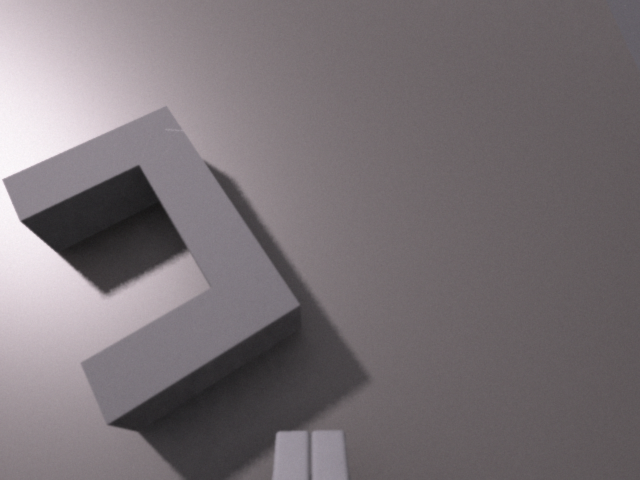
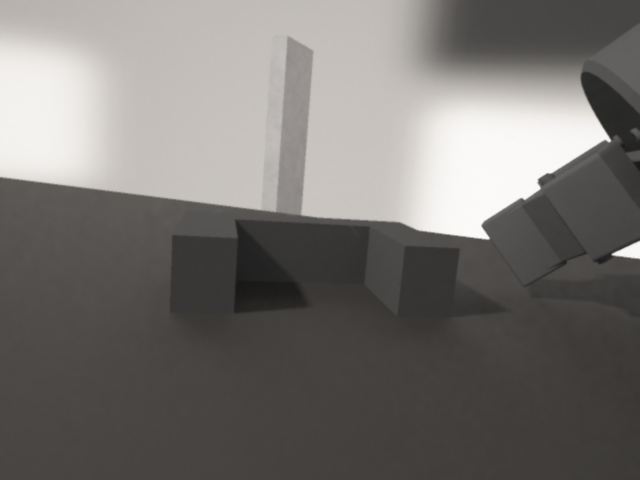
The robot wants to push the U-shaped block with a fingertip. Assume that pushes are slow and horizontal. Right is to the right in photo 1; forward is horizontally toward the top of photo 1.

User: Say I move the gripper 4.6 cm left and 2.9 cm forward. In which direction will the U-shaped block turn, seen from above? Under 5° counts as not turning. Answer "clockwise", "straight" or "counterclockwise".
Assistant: clockwise

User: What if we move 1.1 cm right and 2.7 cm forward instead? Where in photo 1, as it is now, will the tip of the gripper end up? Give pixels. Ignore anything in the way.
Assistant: [356, 355]

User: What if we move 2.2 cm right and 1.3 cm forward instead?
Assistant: [404, 415]

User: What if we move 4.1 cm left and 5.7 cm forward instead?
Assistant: [167, 246]
